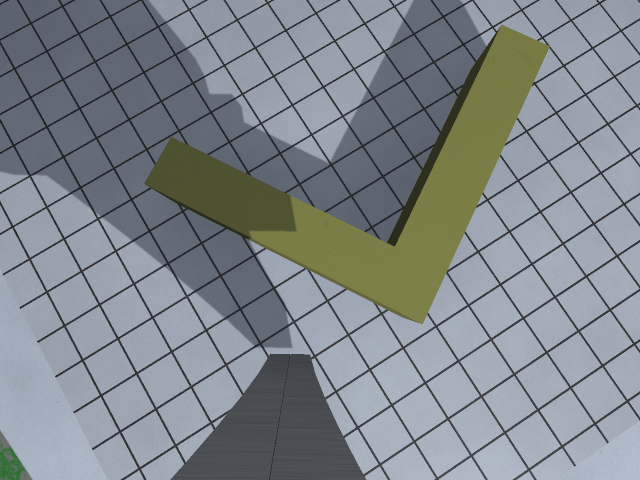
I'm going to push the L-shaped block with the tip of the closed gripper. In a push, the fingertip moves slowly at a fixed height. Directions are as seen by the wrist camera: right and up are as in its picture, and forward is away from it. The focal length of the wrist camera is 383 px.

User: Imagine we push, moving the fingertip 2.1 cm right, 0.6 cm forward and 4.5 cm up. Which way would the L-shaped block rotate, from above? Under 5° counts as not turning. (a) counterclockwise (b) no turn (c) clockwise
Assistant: b

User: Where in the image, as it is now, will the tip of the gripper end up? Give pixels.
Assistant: (349, 238)

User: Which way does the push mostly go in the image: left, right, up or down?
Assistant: up

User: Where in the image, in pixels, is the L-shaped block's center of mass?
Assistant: (372, 197)
